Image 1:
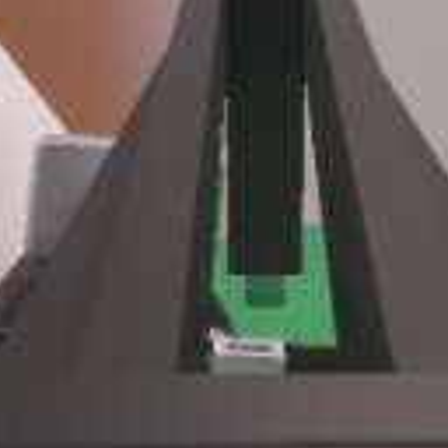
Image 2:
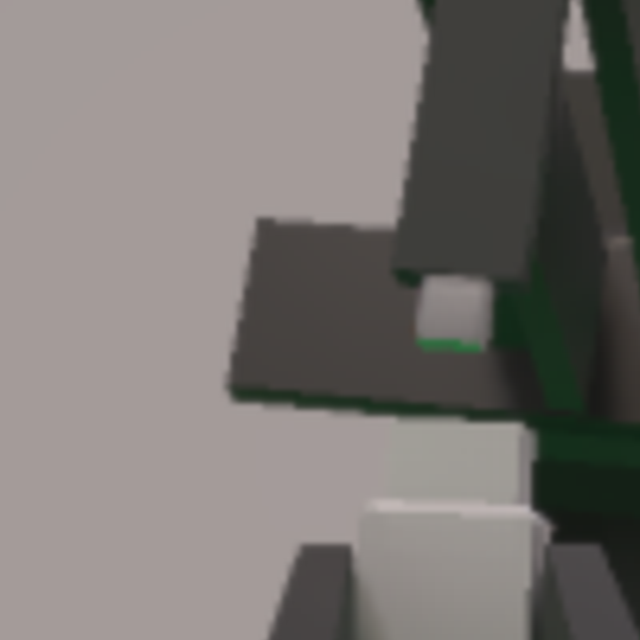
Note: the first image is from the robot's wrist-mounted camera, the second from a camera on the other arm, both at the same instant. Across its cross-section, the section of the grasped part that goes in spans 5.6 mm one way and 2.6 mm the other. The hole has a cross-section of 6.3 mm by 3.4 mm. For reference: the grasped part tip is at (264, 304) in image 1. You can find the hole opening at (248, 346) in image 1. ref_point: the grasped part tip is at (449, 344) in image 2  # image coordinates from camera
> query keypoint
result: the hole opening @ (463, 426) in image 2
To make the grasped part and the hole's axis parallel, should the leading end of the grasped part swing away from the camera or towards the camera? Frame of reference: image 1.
towards
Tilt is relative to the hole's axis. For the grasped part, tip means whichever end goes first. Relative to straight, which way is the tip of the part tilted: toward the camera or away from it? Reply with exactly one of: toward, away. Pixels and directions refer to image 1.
away
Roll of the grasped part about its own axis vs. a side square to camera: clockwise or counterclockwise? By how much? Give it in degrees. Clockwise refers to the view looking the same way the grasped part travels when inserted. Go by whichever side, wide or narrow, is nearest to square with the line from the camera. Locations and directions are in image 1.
Unclear from this view: probably between 18.0° clockwise and 22.0° counterclockwise. A closer look or another angle would help.
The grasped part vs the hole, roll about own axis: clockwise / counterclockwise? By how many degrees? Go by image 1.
Unclear from this view: somewhere between 27.0° clockwise and 13.0° counterclockwise. I'd look again from closer, or from another side.
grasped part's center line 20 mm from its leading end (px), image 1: (265, 161)
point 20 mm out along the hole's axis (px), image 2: (477, 162)
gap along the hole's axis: 6.4 mm
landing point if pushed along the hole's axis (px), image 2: (444, 429)
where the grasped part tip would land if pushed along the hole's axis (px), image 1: (262, 352)
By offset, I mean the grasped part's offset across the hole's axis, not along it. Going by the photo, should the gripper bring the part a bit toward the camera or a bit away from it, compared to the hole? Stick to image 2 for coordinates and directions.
A bit toward the camera, 2.1 mm.
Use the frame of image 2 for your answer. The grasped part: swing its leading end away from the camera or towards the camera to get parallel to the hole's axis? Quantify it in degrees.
9.5° away
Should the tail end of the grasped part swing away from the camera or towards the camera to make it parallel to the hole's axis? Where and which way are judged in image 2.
towards
